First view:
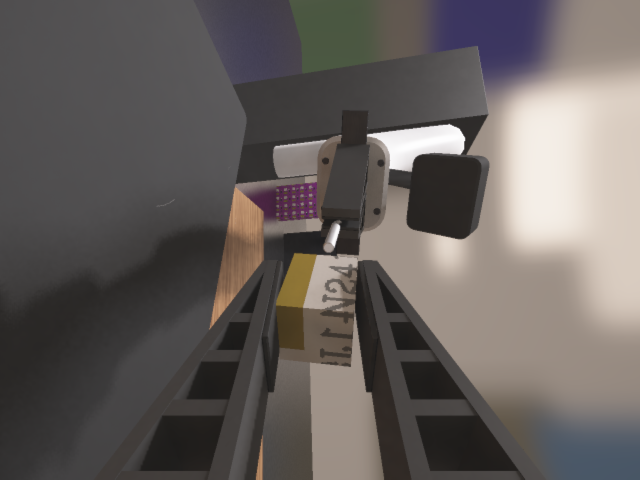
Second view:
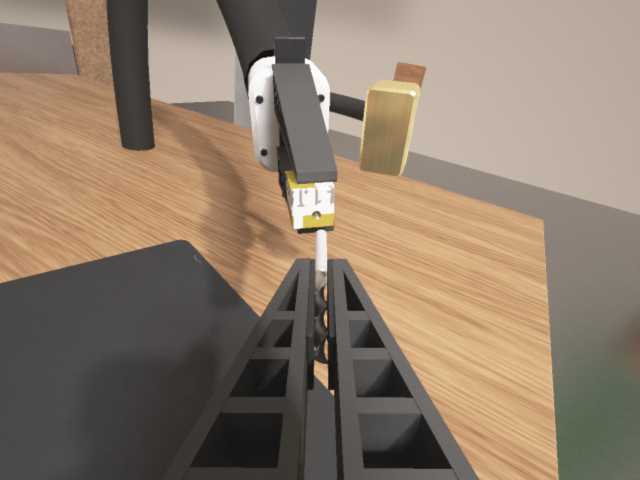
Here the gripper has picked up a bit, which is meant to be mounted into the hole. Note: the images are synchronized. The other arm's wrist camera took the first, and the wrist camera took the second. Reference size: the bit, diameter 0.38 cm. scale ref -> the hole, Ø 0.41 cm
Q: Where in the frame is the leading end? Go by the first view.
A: (328, 247)
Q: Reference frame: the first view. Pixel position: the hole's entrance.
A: (316, 275)
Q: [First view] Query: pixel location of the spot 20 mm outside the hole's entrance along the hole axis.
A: (324, 241)
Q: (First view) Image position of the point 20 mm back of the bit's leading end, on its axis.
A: (334, 230)
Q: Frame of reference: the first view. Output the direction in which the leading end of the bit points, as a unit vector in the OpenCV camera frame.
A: [-0.14, 0.32, -0.94]
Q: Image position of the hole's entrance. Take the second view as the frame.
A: (316, 215)
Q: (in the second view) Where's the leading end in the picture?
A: (321, 233)
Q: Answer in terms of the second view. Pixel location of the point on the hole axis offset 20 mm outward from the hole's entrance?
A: (325, 239)
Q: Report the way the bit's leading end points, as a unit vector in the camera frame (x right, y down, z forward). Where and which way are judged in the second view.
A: [0.01, -0.49, 0.87]
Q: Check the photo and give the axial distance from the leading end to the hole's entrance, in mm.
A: 18.4 mm
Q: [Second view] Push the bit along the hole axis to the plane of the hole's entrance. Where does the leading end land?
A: (312, 212)
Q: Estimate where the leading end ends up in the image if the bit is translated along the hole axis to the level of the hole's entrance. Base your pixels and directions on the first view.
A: (321, 279)
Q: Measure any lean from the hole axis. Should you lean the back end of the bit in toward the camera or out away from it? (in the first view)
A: toward
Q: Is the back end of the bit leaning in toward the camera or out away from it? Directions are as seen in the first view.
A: away
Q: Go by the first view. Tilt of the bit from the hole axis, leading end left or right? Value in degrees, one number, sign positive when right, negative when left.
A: -3
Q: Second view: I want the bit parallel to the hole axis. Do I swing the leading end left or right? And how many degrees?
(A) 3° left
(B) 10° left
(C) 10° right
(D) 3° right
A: B
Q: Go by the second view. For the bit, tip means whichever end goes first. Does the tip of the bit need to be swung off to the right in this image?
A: No.
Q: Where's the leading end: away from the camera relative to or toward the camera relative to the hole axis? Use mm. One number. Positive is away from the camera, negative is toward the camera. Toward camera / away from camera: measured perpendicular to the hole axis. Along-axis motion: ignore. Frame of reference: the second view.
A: -1.9
